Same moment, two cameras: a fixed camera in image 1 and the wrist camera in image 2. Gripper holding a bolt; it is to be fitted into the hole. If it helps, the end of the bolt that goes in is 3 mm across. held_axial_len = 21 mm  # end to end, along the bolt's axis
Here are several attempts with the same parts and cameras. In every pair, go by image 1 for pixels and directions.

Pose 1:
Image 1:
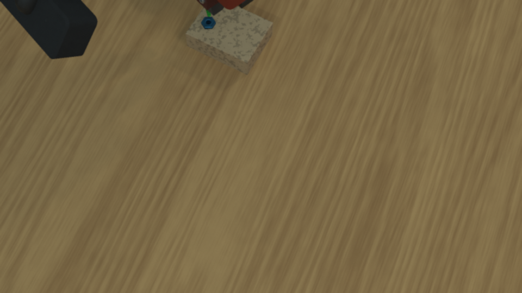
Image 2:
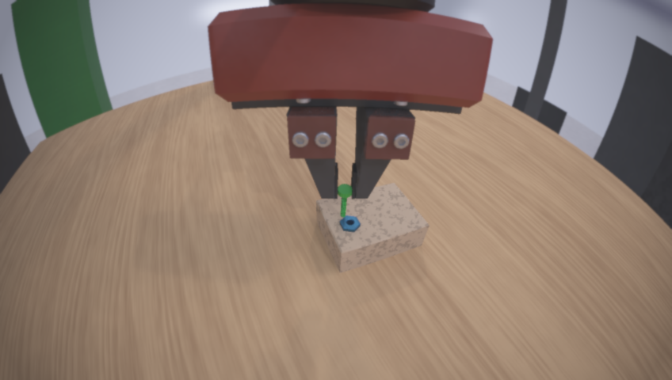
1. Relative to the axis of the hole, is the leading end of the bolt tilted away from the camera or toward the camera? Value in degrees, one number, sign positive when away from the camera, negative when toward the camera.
5
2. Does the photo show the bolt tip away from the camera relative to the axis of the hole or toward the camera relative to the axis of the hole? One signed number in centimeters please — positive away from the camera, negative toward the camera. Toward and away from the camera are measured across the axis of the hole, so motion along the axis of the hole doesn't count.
0.55
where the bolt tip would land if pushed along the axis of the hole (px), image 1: [209, 15]
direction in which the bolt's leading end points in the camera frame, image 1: [0.07, 0.32, 0.95]

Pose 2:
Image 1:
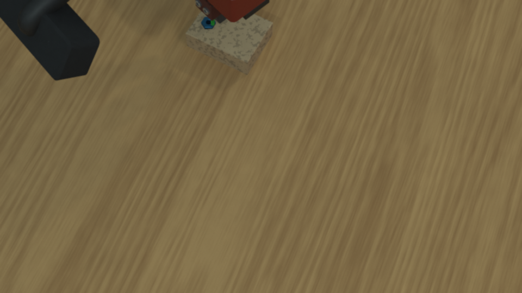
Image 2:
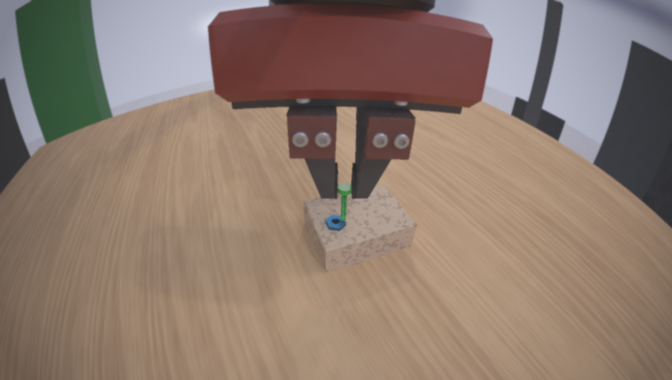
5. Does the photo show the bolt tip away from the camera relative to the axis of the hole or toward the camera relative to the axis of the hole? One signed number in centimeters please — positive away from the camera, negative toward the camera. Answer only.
-0.25
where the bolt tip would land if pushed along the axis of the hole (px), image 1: [212, 24]
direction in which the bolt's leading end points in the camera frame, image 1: [-0.03, 0.41, 0.91]

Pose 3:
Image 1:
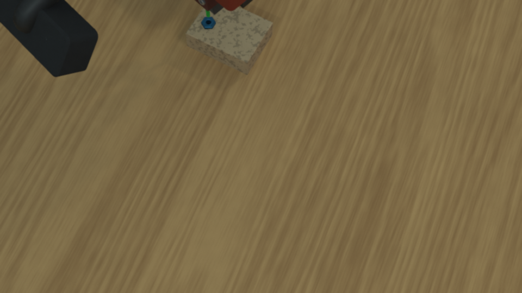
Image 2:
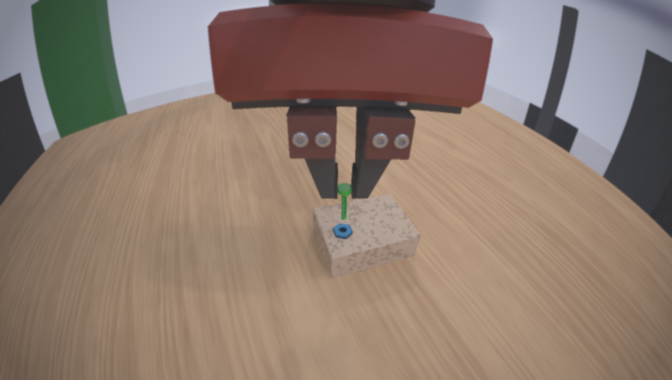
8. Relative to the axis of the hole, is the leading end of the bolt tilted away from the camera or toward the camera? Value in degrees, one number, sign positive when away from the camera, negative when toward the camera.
0
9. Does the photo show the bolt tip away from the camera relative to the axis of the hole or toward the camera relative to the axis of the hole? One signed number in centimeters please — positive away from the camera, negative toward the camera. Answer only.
0.00
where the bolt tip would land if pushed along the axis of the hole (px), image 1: [208, 21]
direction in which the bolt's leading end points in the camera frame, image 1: [0.02, 0.40, 0.92]

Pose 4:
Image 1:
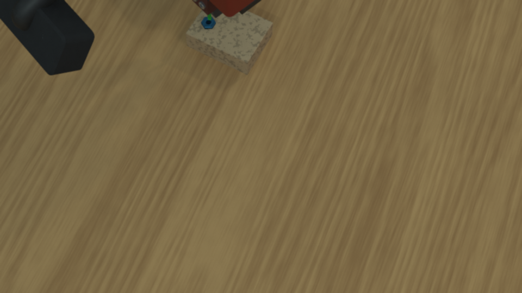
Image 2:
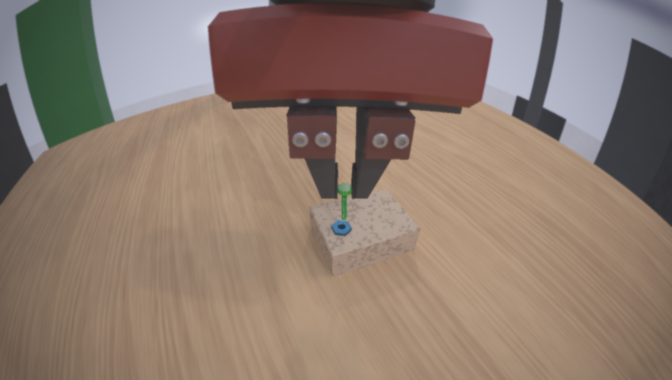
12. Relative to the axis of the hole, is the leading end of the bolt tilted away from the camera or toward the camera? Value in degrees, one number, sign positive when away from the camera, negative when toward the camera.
0
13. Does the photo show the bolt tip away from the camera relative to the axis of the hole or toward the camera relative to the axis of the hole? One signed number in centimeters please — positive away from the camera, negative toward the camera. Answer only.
-0.07
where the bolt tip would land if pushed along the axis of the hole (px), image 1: [210, 22]
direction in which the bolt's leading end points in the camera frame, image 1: [0.00, 0.40, 0.92]

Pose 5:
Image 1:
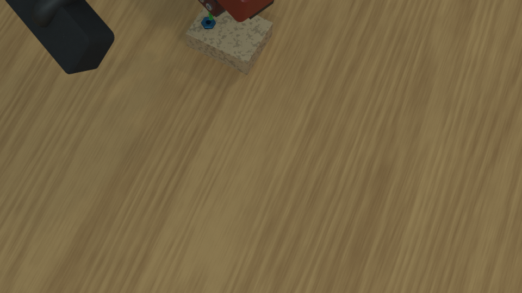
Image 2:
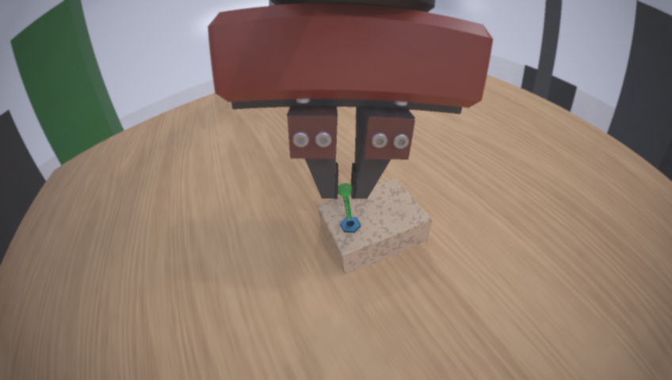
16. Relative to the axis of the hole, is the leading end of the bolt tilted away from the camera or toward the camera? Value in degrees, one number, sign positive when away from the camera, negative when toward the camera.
-3
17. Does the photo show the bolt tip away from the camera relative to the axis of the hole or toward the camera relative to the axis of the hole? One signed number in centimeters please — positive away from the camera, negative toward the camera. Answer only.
0.19
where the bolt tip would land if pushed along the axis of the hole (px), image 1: [211, 19]
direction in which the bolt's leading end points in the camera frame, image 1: [0.01, 0.44, 0.90]
